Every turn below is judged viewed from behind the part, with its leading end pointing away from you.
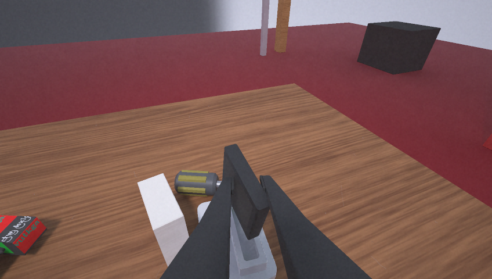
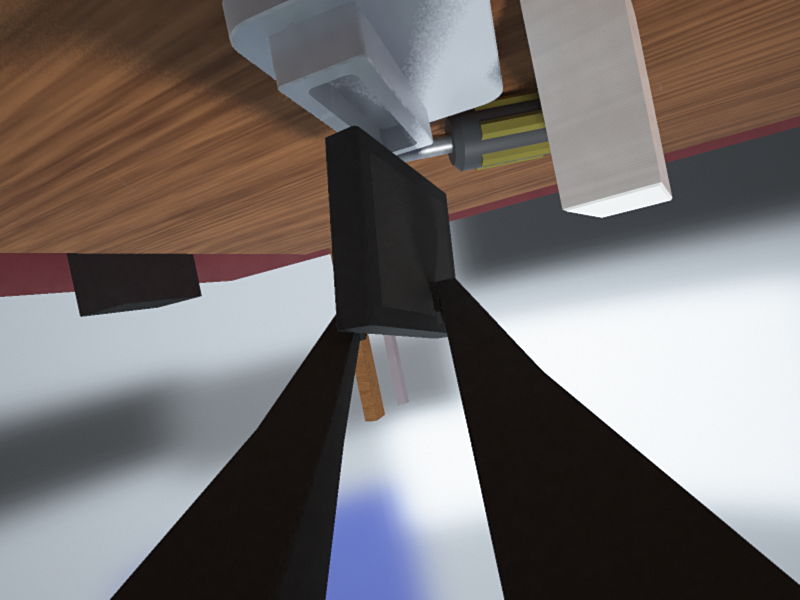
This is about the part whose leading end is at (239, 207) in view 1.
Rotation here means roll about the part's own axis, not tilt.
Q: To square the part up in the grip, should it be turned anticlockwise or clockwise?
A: Clockwise
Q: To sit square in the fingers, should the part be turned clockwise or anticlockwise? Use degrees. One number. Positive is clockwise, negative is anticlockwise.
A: 22.7
